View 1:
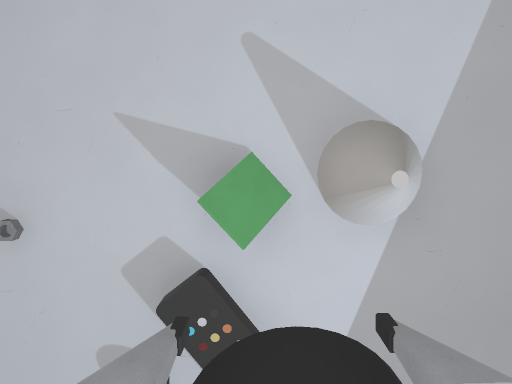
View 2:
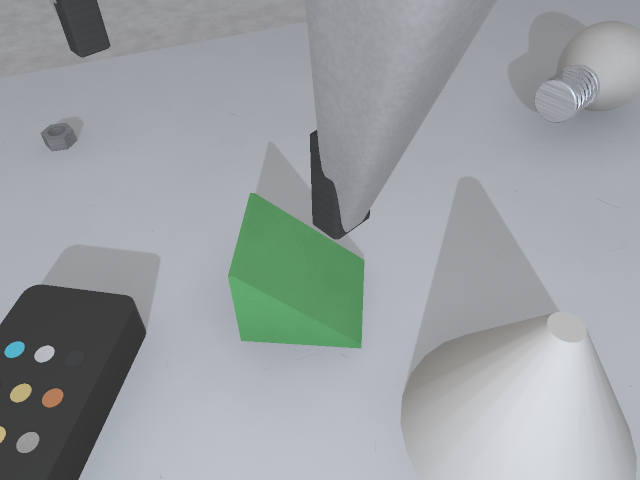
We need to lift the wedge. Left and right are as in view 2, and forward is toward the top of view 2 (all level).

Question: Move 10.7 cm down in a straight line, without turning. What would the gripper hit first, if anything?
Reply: Nothing
